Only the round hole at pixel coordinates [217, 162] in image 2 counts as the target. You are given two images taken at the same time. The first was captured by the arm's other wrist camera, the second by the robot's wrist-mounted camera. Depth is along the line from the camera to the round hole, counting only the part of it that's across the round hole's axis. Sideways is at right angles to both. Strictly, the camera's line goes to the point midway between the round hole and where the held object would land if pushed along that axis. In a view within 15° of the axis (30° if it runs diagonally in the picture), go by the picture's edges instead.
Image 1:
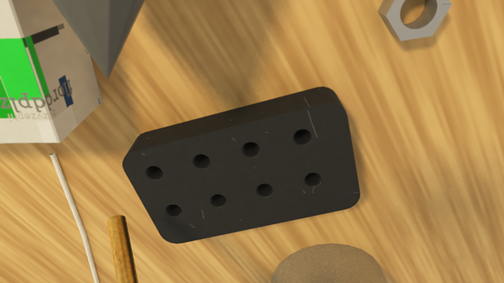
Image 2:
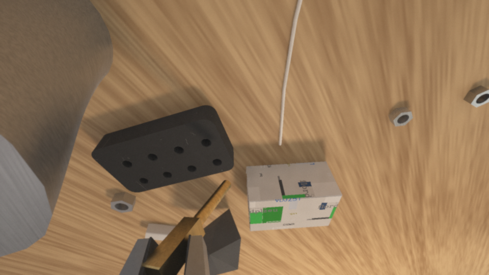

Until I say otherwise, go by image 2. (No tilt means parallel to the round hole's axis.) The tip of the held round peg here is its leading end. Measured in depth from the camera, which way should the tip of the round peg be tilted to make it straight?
Toward the camera
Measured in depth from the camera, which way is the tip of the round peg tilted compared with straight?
Away from the camera
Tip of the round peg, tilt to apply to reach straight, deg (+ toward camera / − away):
17°
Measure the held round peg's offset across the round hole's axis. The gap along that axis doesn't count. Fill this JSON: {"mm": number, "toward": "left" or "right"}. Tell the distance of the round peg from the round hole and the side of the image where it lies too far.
{"mm": 7.7, "toward": "right"}
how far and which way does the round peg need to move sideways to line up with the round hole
7.7 mm left
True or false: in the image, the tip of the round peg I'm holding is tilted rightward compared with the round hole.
True
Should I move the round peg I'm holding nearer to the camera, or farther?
I should move it farther.
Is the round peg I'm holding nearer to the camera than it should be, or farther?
It's nearer than it should be.
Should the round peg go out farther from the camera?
Yes
